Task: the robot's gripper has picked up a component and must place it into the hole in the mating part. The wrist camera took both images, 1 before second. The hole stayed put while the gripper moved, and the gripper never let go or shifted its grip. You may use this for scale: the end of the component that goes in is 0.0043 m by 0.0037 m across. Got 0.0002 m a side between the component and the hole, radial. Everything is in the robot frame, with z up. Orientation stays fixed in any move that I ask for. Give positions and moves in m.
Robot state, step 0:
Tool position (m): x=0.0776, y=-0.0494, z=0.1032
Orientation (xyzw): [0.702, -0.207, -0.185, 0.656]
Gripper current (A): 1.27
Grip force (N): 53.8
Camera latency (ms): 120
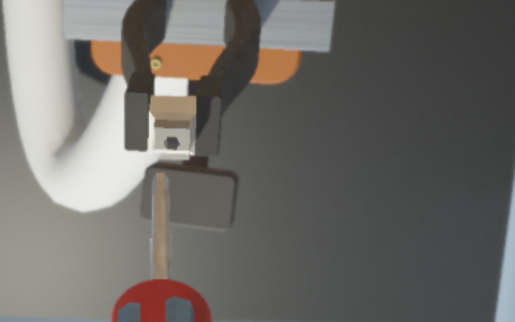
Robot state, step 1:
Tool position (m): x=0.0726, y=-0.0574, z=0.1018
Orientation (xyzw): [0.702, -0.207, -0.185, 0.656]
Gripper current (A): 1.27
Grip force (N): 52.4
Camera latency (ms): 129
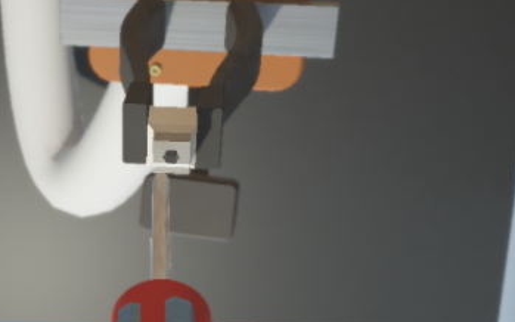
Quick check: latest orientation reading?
[0.702, -0.207, -0.185, 0.656]

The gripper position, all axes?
x=0.0726, y=-0.0574, z=0.1018
